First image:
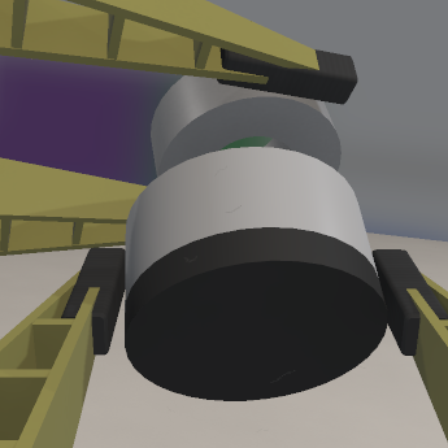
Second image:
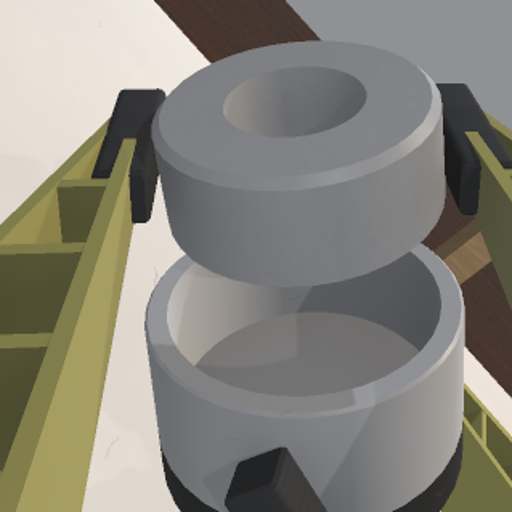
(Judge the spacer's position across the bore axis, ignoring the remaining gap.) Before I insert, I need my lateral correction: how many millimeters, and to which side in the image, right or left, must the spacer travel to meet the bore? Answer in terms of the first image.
3 mm, left
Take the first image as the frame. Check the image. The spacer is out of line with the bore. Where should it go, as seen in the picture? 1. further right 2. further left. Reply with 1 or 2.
2
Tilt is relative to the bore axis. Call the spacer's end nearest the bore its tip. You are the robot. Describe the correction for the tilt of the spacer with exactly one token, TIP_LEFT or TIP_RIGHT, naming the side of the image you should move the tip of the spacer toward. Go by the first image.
TIP_LEFT
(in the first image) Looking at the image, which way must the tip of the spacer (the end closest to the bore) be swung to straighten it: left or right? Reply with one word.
left
